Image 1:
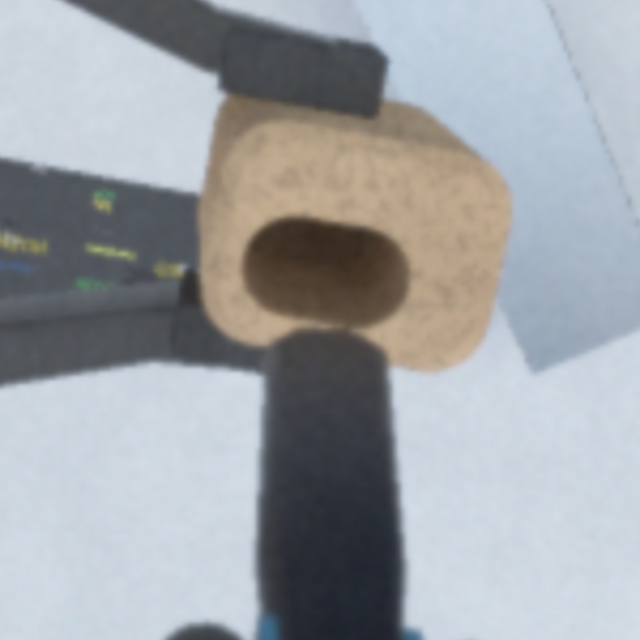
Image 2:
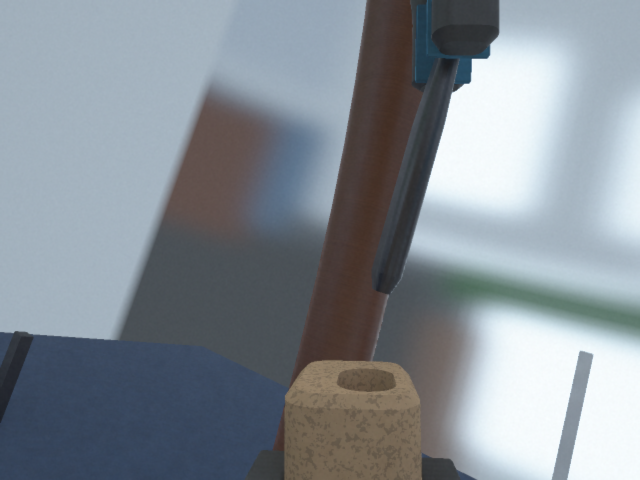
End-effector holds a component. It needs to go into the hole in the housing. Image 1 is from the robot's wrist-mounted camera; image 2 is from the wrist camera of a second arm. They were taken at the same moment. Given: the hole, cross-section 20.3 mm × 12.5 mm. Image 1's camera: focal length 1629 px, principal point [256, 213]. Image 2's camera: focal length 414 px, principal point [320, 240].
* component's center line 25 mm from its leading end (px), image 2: [411, 183]
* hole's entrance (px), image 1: [326, 272]
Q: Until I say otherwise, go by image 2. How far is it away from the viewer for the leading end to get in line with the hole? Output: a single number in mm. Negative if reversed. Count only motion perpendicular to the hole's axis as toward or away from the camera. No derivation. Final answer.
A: 0.9
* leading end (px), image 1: [326, 341]
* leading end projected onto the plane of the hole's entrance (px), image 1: [312, 298]
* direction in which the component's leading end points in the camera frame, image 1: [0.03, -0.45, 0.89]
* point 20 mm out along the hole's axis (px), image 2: [365, 287]
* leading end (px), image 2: [380, 291]
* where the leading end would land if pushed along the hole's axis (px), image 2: [381, 380]
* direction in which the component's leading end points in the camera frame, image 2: [-0.28, 0.96, -0.03]
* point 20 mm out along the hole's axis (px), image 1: [342, 314]
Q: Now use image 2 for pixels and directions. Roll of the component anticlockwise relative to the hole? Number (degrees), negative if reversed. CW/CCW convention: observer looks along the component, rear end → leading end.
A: 7
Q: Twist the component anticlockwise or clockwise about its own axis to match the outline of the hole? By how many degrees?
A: 7 deg clockwise
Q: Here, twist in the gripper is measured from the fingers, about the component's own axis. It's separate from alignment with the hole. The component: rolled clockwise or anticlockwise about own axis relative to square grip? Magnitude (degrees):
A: 3 deg anticlockwise
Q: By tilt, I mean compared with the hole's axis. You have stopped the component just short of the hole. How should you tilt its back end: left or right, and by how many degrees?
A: Left, 16°
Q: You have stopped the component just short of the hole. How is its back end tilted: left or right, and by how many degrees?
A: Right, 16°
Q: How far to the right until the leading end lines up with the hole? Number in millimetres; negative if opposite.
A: -3.4
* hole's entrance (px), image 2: [366, 378]
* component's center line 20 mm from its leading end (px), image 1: [328, 448]
